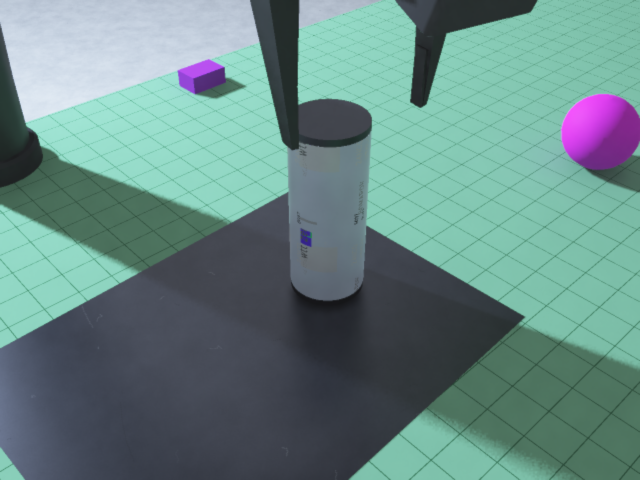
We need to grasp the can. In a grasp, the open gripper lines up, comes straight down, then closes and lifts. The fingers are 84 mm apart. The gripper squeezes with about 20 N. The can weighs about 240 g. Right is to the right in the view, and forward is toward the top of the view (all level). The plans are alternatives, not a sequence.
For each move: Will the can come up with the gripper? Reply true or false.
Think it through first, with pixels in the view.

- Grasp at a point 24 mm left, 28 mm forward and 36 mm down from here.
Open fingertips: (257, 173) and (368, 135)
Their height above the table: 113 mm
Way in: clear.
The fingers overlap it by 21 mm from their tips.
Width at the pads: 54 mm
Once gripped, the pads press on it head-on.
Weight: about 240 g
Center of mass: (328, 206), 1 mm horizontally from the middle of where it's gripped
The pads can hold that.
Answer: true

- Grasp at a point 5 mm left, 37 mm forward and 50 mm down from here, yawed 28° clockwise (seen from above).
Open fingertips: (280, 168) and (408, 161)
Their height above the table: 99 mm
Way in: clear.
The fingers overlap it by 35 mm from their tips.
Width at the pads: 56 mm
Once gripped, the pads press on it head-on.
Weight: about 240 g
Center of mass: (328, 206), 1 mm horizontally from the middle of where it's gripped
The pads can hold that.
Answer: true

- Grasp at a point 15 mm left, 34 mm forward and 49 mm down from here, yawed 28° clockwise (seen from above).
Open fingertips: (264, 169) and (393, 162)
Their height above the table: 100 mm
Way in: clear.
The fingers overlap it by 34 mm from their tips.
Width at the pads: 52 mm
Once gripped, the pads press on it head-on.
Weight: about 240 g
Center of mass: (328, 206), 1 mm horizontally from the middle of where it's gripped
The pads can hold that.
Answer: true

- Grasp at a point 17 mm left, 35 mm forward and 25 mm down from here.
Open fingertips: (268, 152) and (379, 115)
Their height above the table: 123 mm
Way in: clear.
The fingers overlap it by 11 mm from their tips.
Width at the pads: 52 mm
Once gripped, the pads press on it head-on.
Weight: about 240 g
Center of mass: (328, 206), 2 mm horizontally from the middle of where it's gripped
The pads can hold that.
Answer: true

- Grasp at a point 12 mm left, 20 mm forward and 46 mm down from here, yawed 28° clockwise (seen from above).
Open fingertips: (268, 176) and (400, 169)
Their height above the table: 103 mm
Way in: clear.
The fingers overlap it by 31 mm from their tips.
Width at the pads: 47 mm
Once gripped, the pads press on it about 25° from head-on.
Weight: about 240 g
Center of mass: (328, 206), 15 mm horizontally from the middle of where it's gripped
The pads can hold that.
Answer: true

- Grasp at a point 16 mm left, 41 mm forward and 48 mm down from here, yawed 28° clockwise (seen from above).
Open fingertips: (263, 161) and (390, 155)
Their height above the table: 101 mm
Way in: clear.
The fingers overlap it by 33 mm from their tips.
Width at the pads: 52 mm
Once gripped, the pads press on it about 5° from head-on.
Weight: about 240 g
Center of mass: (328, 206), 7 mm horizontally from the middle of where it's gripped
The pads can hold that.
Answer: true
